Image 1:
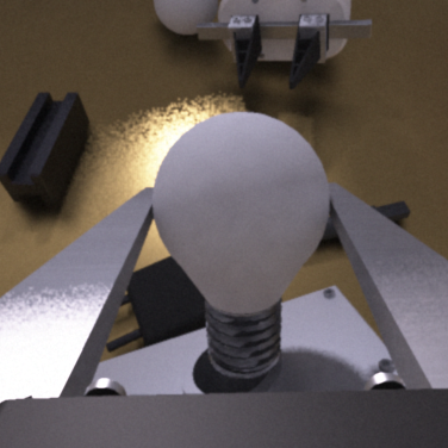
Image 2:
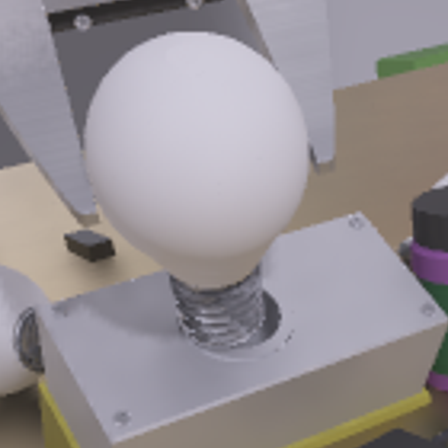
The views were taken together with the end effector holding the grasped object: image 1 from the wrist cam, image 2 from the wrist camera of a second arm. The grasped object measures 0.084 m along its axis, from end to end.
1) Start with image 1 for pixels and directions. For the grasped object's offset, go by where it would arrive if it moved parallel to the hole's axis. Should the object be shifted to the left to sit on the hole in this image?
Yes

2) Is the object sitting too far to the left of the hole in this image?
No

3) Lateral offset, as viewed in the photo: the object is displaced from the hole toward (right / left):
Right

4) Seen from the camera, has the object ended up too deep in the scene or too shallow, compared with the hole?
Too deep

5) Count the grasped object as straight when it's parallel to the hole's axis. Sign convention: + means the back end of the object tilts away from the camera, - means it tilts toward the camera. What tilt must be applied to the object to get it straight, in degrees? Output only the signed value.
+2

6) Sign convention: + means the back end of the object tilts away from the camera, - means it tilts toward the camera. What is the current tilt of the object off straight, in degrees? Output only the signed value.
-2

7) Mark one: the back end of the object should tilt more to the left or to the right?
left

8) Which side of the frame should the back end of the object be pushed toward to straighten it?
Left

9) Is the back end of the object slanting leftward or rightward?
It slants rightward.
